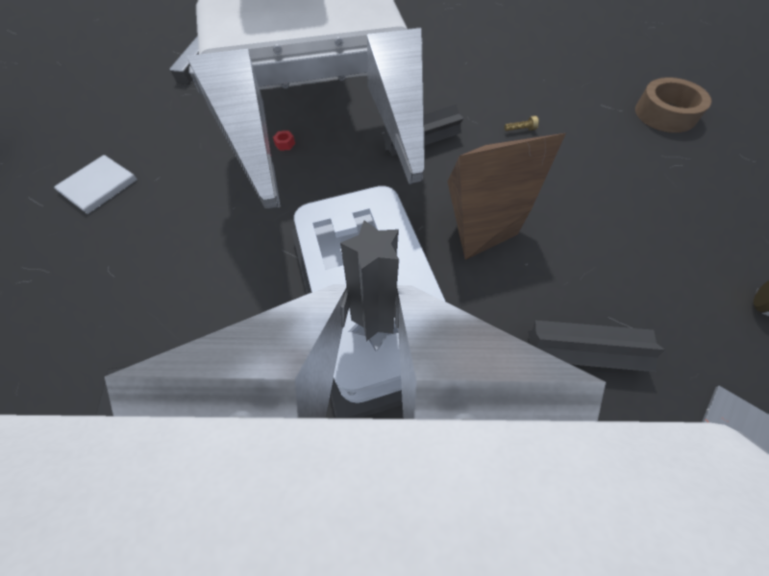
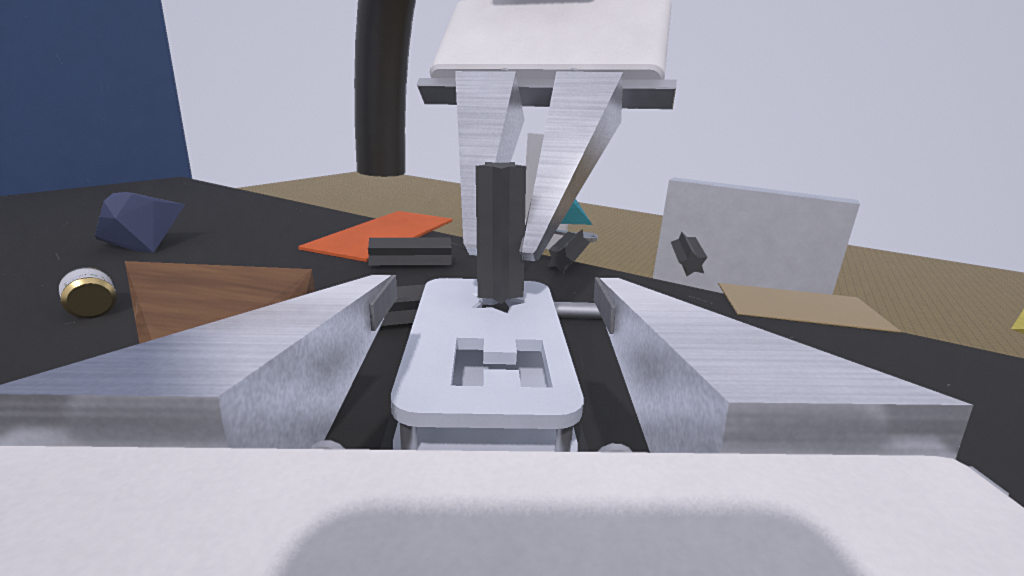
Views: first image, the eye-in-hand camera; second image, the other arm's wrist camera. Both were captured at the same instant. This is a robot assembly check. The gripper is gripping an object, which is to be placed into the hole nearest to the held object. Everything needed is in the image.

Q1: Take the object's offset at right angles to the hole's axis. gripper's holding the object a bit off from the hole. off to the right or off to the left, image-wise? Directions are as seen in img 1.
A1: to the left

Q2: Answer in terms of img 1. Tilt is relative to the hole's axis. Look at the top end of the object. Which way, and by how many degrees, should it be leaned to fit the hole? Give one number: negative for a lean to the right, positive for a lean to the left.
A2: +2°

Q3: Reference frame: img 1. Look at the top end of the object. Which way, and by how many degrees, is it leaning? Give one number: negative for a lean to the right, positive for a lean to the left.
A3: -2°

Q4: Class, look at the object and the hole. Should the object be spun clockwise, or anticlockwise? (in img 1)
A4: anticlockwise
